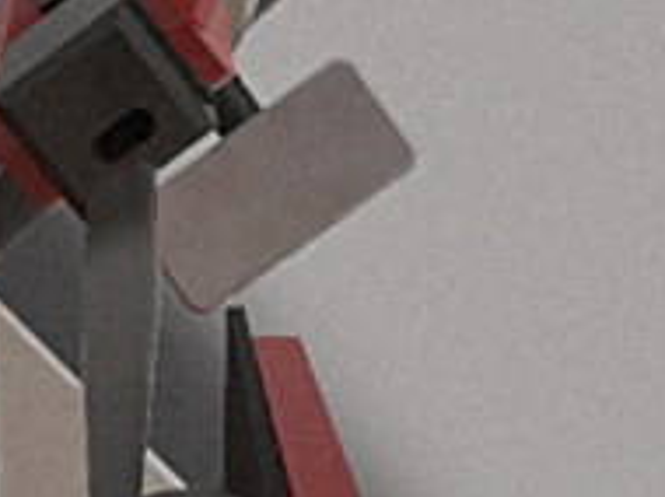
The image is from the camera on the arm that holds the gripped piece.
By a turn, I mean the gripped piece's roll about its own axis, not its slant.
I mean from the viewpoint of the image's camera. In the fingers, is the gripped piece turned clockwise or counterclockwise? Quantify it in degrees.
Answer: counterclockwise, 28°

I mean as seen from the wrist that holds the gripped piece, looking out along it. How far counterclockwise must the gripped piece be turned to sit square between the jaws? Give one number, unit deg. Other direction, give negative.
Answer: -28

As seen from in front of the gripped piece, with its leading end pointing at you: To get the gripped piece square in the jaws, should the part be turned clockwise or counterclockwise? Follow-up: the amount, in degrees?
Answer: counterclockwise, 28°
